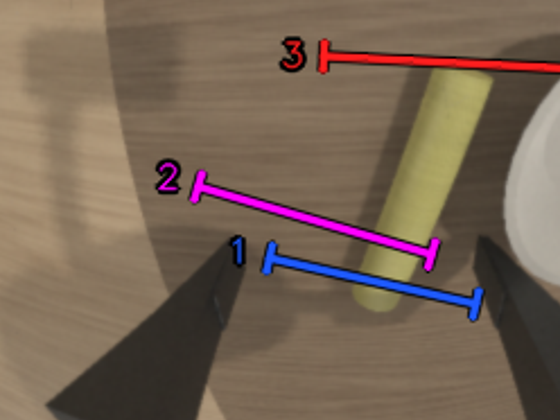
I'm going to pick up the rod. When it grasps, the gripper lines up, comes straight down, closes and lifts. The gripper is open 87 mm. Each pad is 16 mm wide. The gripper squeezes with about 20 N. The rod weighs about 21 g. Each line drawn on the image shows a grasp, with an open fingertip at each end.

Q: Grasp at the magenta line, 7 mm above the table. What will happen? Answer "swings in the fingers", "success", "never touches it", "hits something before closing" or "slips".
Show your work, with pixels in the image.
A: Open fingertips: (198, 186) and (431, 254)
Way in: clear.
The fingers overlap it by 11 mm from their tips.
Width at the pads: 22 mm
Once gripped, the pads press on it head-on.
Weight: about 21 g
Center of mass: (416, 198), 22 mm horizontally from the middle of where it's gripped
The pads can hold that.
Answer: success
